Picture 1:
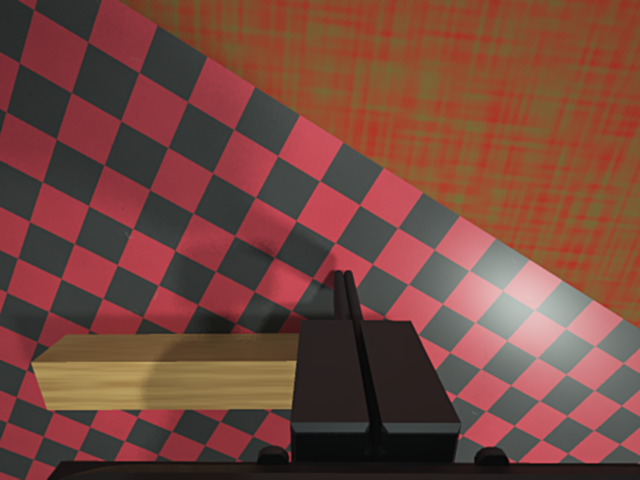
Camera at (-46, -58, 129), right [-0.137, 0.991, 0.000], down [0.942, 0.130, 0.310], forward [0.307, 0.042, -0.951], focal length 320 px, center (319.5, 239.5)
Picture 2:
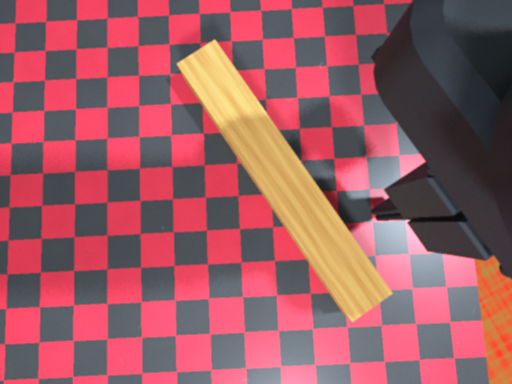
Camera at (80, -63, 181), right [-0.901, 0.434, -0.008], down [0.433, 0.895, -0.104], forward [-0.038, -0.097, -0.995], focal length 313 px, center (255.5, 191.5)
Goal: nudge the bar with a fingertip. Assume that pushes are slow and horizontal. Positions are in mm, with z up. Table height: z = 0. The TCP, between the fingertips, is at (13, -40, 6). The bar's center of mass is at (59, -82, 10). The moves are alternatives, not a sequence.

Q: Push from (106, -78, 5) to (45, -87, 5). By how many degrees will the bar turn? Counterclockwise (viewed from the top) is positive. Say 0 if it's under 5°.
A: -19

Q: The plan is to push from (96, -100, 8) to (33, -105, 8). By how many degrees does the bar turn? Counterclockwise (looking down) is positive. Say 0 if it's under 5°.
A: -32

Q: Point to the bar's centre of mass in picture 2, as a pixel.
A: (279, 176)

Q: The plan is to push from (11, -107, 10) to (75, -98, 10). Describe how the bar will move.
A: It slides, and turns counterclockwise by about 25° (seen from above).

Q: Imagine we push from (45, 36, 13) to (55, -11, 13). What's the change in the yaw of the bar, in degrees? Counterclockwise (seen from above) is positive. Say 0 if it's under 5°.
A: 0

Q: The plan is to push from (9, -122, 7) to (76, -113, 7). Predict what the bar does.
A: It slides, and turns counterclockwise by about 20° (seen from above).

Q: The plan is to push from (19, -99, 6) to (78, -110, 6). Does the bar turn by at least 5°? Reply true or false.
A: true

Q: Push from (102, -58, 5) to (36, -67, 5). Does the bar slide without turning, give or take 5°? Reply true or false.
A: false

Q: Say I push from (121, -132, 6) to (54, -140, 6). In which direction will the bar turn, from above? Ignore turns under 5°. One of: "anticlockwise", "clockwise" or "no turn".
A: clockwise
